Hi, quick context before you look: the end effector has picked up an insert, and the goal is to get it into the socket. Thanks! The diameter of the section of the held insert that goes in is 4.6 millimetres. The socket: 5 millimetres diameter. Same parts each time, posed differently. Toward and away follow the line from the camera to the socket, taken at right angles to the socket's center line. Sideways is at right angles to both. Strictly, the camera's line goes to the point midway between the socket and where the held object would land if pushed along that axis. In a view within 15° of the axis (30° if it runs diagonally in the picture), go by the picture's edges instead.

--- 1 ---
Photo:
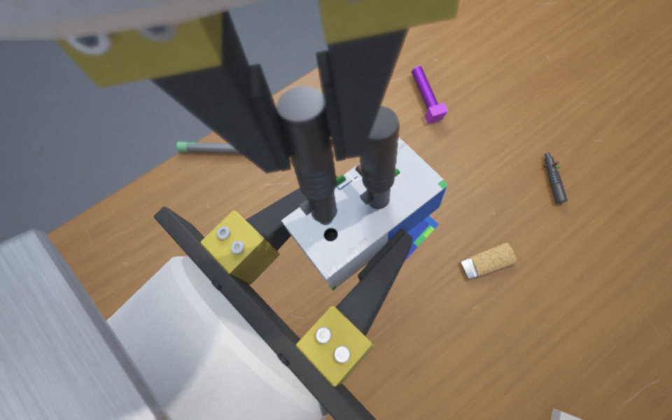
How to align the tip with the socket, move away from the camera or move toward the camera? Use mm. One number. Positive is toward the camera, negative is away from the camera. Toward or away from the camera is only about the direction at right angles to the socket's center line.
1.3
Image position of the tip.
(325, 219)
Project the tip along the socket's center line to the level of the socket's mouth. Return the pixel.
(330, 231)
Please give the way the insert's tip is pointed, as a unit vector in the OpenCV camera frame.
[0.09, 0.49, 0.87]
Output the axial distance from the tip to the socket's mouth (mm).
10.9 mm

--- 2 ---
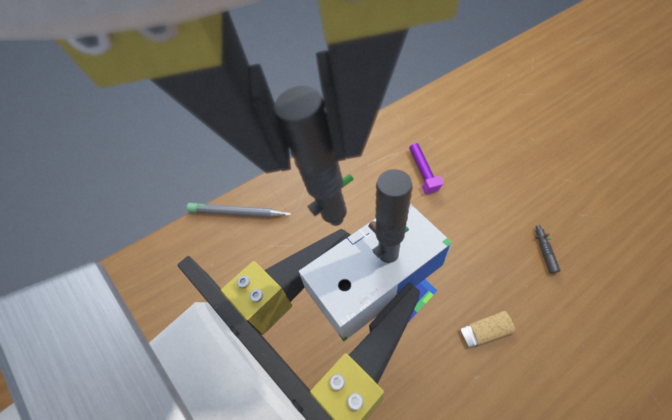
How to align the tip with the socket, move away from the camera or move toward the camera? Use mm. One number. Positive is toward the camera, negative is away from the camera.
9.1
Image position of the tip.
(336, 219)
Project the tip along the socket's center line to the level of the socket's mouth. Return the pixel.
(342, 262)
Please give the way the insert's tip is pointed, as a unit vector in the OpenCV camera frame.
[0.17, 0.50, 0.85]
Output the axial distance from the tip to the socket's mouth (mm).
29.9 mm

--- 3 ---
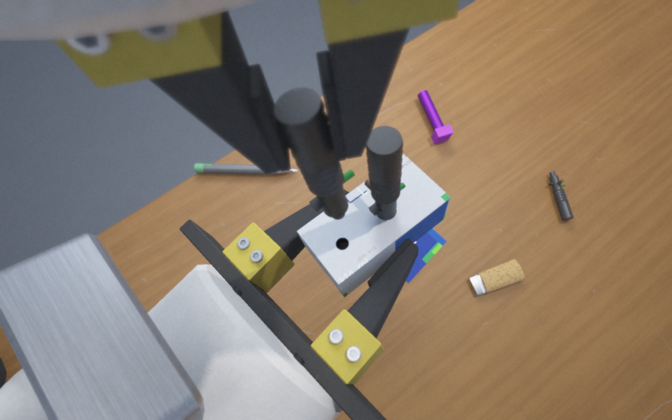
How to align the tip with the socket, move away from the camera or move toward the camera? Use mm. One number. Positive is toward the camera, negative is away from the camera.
0.7
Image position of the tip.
(338, 213)
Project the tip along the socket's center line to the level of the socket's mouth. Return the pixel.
(346, 240)
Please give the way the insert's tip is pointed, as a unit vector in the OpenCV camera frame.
[0.18, 0.44, 0.88]
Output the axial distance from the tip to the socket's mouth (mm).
22.8 mm

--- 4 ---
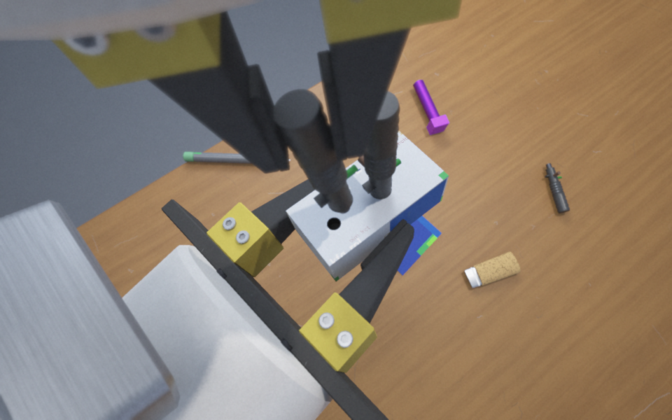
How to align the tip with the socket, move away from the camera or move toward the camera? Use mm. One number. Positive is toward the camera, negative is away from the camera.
-1.0
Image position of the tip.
(343, 207)
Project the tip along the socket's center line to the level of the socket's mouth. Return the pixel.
(346, 223)
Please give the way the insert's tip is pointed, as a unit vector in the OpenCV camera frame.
[0.22, 0.39, 0.89]
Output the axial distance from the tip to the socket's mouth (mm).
12.2 mm

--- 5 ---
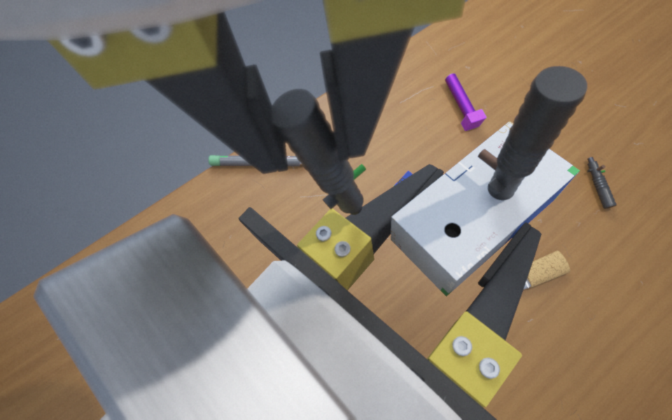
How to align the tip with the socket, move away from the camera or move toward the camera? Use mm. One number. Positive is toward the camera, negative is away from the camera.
3.2
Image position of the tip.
(355, 208)
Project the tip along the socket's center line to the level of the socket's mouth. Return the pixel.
(355, 210)
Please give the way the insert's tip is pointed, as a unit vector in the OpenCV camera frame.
[0.31, 0.40, 0.86]
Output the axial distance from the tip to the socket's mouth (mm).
1.3 mm

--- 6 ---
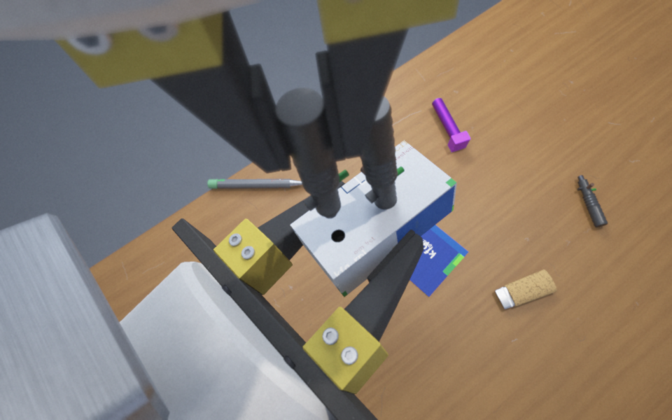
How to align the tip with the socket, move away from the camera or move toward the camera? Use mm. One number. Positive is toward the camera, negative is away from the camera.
2.6
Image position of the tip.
(330, 212)
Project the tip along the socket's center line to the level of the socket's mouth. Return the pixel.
(337, 228)
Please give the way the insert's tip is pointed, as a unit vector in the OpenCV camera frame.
[0.12, 0.43, 0.89]
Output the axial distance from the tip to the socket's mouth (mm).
11.3 mm

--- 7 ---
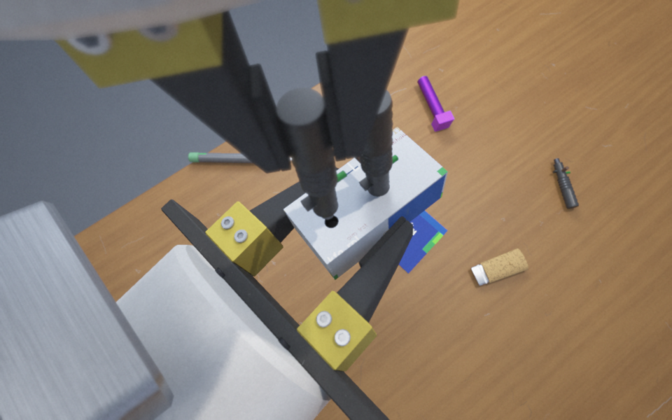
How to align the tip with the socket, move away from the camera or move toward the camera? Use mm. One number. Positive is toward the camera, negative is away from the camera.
-1.9
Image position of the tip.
(327, 213)
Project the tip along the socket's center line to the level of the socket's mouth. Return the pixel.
(332, 226)
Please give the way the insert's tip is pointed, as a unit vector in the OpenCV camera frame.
[0.10, 0.44, 0.89]
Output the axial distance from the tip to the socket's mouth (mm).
10.8 mm

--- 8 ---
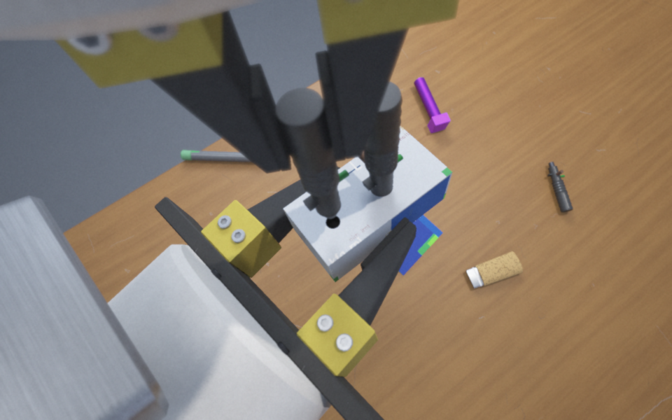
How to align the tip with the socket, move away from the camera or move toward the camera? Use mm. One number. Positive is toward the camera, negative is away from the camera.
0.0
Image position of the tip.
(330, 212)
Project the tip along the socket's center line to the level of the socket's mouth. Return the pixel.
(333, 222)
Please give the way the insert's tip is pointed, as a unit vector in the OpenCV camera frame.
[0.12, 0.43, 0.89]
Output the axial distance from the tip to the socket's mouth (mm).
7.3 mm
